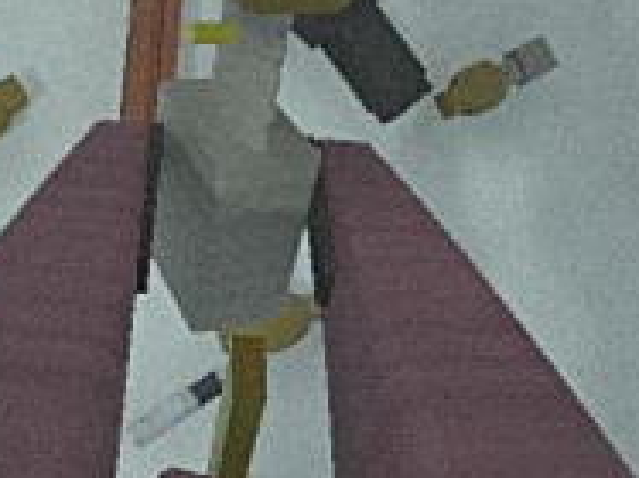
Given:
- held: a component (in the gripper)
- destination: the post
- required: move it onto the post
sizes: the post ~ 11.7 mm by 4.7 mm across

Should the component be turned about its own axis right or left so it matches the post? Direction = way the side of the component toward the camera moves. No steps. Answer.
left
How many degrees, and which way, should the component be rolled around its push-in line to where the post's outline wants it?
22° clockwise.
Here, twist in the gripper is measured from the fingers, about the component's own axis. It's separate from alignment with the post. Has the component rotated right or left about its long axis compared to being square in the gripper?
right
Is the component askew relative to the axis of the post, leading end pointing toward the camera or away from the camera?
toward
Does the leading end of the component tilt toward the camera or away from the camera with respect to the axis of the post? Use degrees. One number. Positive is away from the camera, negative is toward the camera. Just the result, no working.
-3
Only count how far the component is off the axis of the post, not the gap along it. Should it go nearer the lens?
Yes
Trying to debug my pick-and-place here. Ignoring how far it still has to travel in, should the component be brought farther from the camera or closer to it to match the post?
Closer
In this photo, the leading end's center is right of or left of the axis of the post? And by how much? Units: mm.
7.2 mm left
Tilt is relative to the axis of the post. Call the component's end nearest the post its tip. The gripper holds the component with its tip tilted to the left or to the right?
The tip is tilted to the left.
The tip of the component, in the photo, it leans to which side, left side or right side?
left
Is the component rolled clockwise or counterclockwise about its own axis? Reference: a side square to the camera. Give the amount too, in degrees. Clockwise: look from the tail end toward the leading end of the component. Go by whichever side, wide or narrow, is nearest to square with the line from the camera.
29 deg counterclockwise
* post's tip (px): (249, 366)
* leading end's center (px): (209, 276)
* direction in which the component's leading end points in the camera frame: [-0.11, 0.84, 0.53]
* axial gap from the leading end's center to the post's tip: 13.4 mm
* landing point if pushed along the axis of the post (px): (199, 345)
